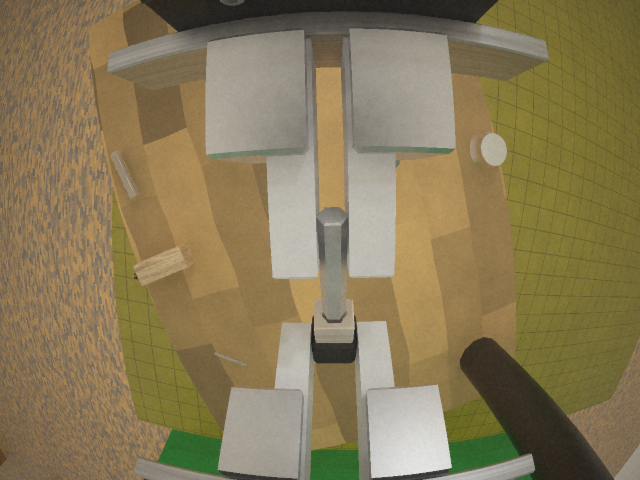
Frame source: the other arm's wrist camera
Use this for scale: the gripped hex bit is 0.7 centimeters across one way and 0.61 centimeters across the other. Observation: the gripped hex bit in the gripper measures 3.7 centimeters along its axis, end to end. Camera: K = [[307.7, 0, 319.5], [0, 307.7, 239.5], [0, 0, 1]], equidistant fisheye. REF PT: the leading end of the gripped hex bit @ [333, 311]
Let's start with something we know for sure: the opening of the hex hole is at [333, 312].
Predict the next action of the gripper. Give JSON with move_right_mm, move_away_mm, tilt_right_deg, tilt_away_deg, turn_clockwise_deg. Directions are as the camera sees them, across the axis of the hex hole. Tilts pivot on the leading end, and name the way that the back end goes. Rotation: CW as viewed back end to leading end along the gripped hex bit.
{"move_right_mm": 0.0, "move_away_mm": 0.0, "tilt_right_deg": 0, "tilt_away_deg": 0, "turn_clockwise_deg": 0}

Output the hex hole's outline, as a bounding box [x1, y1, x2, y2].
[322, 303, 345, 322]

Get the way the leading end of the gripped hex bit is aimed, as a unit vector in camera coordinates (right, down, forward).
[0.04, 0.72, 0.69]

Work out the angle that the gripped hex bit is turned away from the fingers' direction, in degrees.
32

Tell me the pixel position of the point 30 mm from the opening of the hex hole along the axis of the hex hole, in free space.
[332, 240]

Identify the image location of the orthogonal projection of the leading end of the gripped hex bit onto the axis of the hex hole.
[333, 311]

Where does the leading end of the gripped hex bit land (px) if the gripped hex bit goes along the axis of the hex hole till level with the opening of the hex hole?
[333, 312]
